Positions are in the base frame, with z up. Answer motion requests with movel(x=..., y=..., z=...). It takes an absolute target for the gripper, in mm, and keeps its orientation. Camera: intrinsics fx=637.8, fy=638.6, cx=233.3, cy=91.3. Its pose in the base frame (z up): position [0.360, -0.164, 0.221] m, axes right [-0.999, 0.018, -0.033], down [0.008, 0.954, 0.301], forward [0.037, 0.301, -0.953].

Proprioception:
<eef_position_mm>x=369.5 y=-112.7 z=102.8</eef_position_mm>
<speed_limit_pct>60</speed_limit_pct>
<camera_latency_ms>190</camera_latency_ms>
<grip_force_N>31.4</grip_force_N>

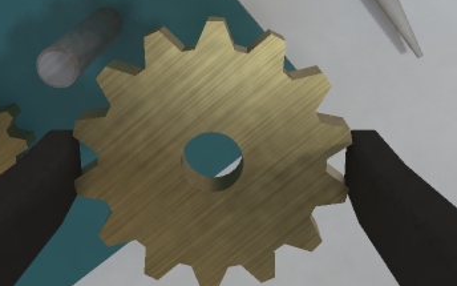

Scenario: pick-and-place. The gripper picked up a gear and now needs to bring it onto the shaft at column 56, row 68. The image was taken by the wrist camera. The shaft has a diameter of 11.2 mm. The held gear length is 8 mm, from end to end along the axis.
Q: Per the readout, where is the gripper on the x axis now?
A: 369.5 mm
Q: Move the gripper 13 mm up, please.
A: movel(x=369.5, y=-112.7, z=115.8)
